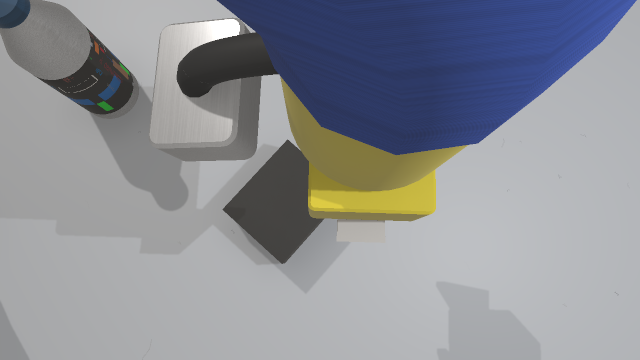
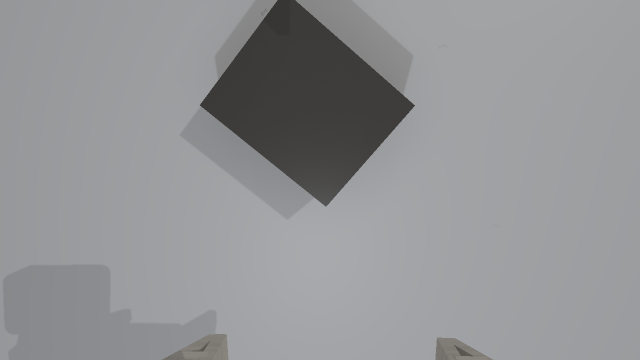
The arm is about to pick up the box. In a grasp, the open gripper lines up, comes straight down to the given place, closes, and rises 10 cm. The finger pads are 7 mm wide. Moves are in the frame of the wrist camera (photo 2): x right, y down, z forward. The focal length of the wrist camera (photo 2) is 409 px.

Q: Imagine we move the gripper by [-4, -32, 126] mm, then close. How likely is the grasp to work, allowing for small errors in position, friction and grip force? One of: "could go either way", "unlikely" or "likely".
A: unlikely

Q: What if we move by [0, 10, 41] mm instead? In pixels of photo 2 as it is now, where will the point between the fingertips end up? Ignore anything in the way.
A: [327, 329]

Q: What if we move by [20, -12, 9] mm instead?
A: [405, 290]

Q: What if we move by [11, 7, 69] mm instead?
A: [353, 295]

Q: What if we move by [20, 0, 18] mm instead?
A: [396, 323]
